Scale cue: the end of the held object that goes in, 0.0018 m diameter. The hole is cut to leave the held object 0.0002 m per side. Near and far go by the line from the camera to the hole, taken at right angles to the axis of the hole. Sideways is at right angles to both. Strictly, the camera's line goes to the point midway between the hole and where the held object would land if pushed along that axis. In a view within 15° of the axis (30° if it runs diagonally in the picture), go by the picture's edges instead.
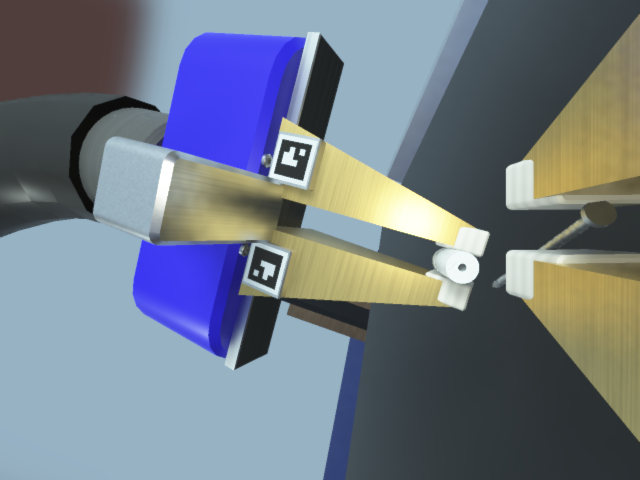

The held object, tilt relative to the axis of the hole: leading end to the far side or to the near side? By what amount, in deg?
Far side, 9°
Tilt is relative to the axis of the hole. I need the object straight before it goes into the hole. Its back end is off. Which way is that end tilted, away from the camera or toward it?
Toward the camera.
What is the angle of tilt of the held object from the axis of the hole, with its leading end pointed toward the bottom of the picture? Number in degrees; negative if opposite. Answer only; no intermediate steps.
20
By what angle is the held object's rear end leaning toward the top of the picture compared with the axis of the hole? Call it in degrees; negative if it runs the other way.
20
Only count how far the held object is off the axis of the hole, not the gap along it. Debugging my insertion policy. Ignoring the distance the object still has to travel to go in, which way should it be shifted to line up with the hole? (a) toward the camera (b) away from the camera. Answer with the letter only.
a
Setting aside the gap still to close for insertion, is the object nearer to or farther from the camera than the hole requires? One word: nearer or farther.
farther
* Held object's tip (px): (493, 286)
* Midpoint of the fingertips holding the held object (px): (548, 229)
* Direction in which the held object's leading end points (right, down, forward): [0.13, 0.35, 0.93]
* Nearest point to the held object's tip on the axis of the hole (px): (465, 268)
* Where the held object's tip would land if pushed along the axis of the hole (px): (488, 285)
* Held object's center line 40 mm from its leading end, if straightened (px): (582, 328)
